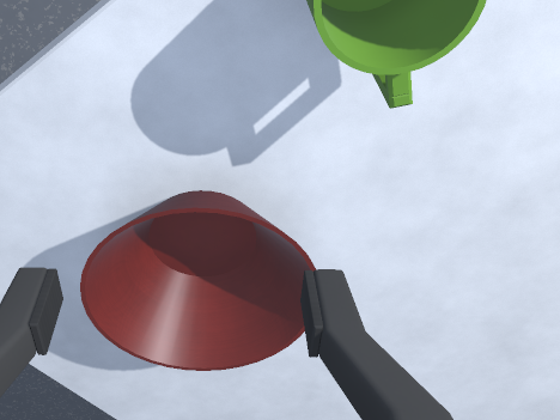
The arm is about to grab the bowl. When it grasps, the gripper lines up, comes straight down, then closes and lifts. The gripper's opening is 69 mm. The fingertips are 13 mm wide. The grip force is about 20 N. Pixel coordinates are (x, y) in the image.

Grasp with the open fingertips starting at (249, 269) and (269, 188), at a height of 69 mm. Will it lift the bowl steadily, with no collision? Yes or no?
No
